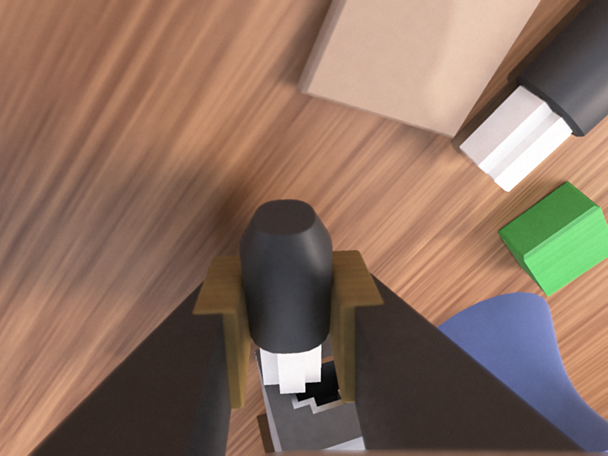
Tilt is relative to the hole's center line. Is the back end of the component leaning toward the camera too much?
No
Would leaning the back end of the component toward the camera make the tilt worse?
No
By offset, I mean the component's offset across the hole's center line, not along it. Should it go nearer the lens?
Yes
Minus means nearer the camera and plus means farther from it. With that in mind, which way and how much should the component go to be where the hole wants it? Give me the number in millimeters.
-1.8 mm
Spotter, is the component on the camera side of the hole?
No
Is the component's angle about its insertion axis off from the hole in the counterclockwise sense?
No.
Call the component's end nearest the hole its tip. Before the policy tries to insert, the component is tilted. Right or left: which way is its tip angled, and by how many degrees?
Left, 2 degrees
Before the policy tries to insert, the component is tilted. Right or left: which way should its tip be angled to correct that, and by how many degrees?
Right, 2 degrees
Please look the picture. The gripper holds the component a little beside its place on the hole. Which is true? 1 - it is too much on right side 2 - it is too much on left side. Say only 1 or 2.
2
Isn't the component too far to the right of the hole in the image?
No
